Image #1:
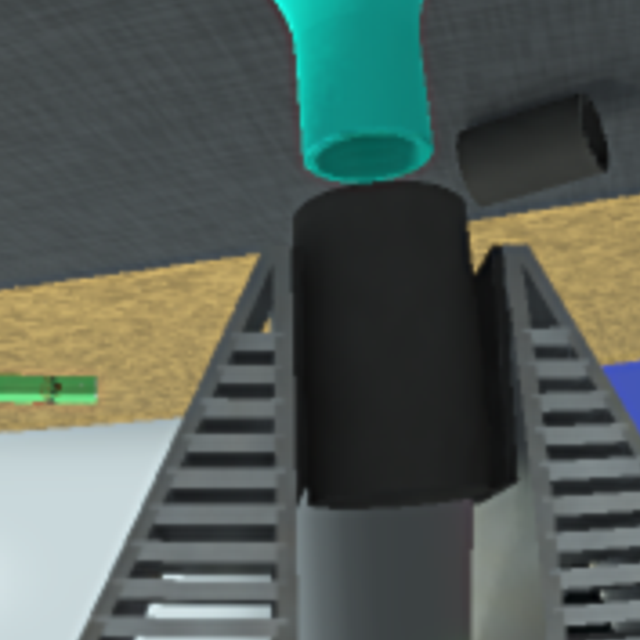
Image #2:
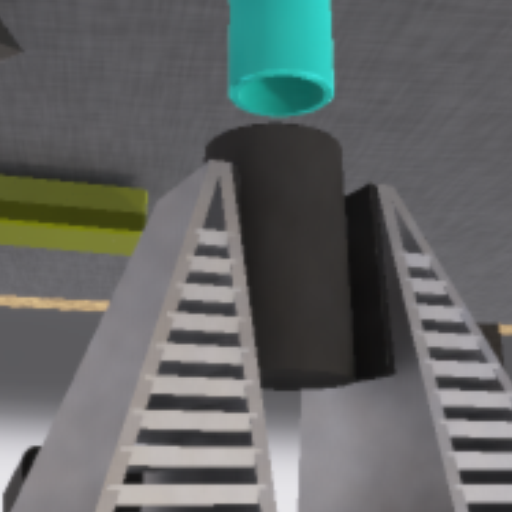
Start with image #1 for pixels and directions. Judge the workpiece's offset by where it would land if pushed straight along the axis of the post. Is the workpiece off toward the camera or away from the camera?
toward the camera
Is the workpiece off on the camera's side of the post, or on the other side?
the camera's side
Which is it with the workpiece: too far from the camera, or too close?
Too close to the camera, 2.1 mm.
